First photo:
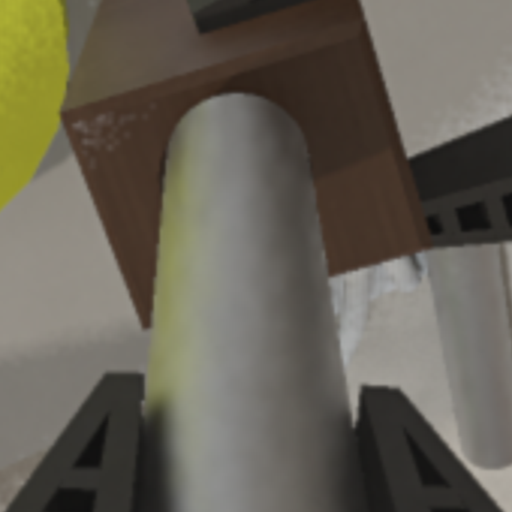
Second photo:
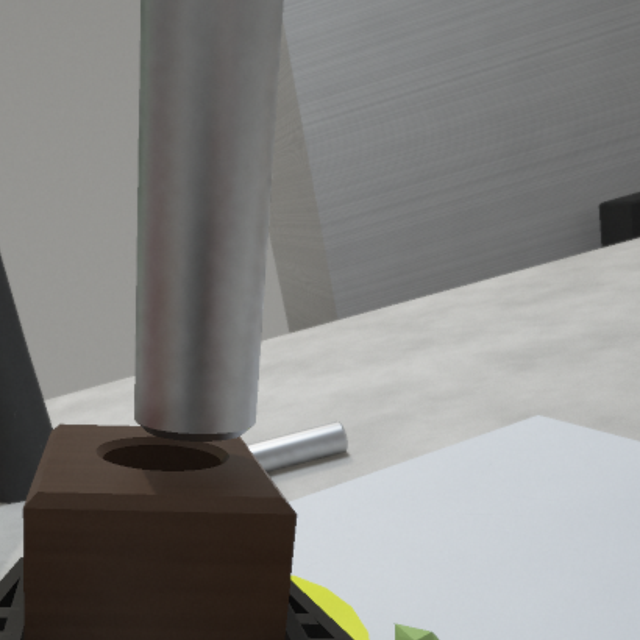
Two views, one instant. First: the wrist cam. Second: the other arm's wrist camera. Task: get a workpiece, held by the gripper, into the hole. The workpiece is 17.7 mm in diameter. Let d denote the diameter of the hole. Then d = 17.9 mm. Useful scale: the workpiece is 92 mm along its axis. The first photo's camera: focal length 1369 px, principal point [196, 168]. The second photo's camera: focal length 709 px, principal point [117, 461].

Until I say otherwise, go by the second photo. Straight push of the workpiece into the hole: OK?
Not yet. Shift the workpiece 5 mm left and 1 mm away from the camera. Then guide it straight in.
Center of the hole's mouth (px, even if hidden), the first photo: [235, 178]
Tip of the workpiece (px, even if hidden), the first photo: [237, 156]
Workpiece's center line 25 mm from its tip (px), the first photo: [240, 240]
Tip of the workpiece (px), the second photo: [194, 428]
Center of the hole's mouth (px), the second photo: [162, 452]
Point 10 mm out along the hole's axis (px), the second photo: [165, 386]
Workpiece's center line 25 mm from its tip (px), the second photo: [201, 251]
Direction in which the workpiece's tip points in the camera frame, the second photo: [-0.01, 0.96, 0.28]
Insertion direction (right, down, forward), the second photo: [-0.03, 0.96, 0.27]
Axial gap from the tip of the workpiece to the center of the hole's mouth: 4 mm
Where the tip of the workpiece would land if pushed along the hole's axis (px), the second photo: [192, 455]
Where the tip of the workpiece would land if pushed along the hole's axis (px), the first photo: [237, 144]
